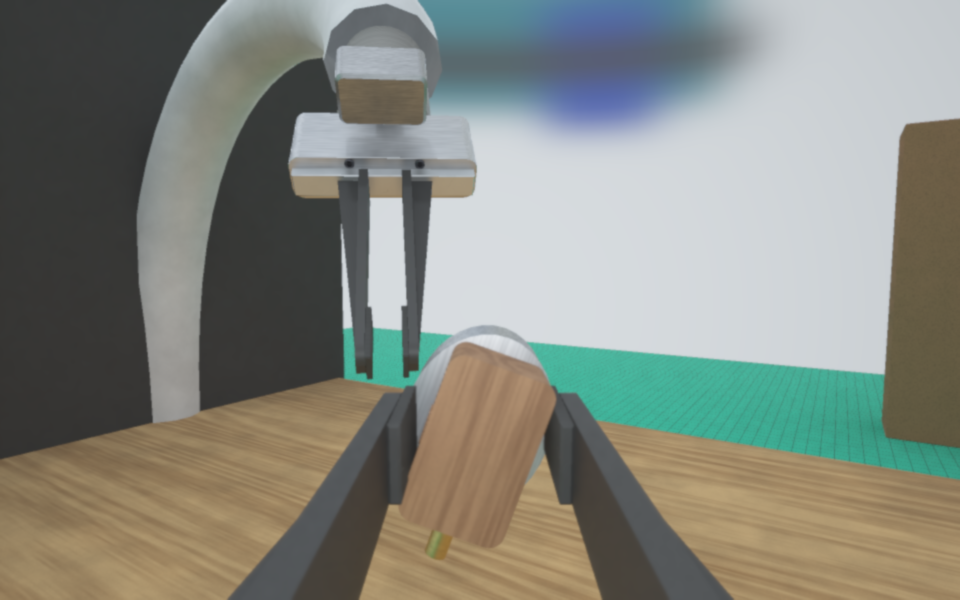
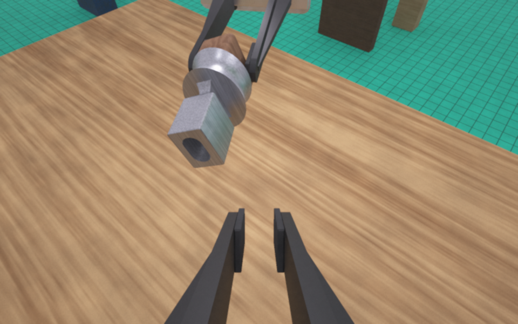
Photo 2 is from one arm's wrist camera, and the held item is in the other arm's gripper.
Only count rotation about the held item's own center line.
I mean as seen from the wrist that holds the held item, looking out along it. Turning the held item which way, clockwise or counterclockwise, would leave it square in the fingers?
Counterclockwise
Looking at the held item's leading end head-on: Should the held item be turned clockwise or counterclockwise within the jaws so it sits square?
Clockwise
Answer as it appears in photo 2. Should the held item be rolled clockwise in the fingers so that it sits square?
Yes
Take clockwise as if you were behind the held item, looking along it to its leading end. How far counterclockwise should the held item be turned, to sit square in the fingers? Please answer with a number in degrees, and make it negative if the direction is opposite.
20
